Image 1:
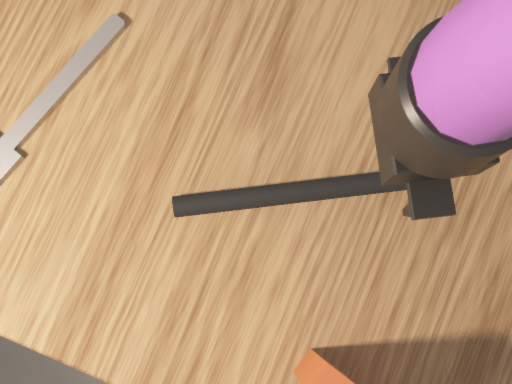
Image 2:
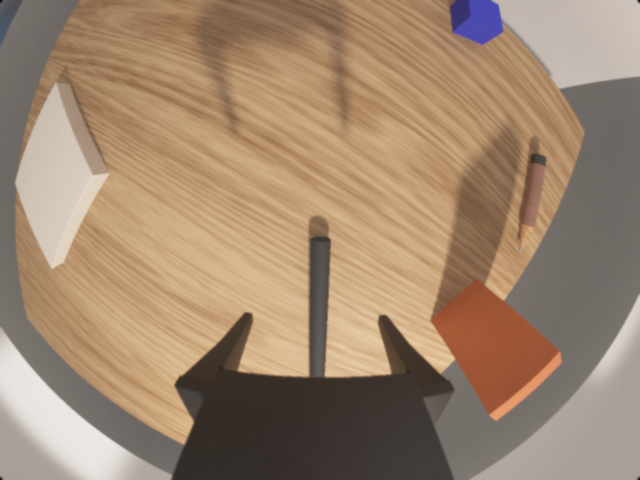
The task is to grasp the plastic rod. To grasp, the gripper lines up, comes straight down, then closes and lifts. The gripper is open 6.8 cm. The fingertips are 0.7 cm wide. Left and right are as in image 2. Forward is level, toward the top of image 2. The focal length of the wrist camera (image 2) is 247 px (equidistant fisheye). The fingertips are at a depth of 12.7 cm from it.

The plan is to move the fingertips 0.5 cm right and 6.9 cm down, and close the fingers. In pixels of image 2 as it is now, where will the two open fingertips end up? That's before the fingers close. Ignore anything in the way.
(279, 267) and (364, 269)

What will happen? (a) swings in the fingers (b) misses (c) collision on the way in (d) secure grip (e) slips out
b

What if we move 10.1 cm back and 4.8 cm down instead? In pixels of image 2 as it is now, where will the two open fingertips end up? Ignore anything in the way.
(279, 376) and (354, 377)

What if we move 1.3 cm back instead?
(256, 335) and (375, 337)

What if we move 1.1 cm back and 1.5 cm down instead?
(260, 318) and (371, 320)

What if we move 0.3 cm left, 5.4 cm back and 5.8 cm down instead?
(273, 330) and (353, 332)

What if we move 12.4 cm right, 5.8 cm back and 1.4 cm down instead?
(435, 363) and (500, 350)

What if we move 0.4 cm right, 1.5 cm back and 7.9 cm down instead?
(281, 279) and (361, 280)

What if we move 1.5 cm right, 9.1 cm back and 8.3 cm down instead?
(298, 344) and (365, 344)
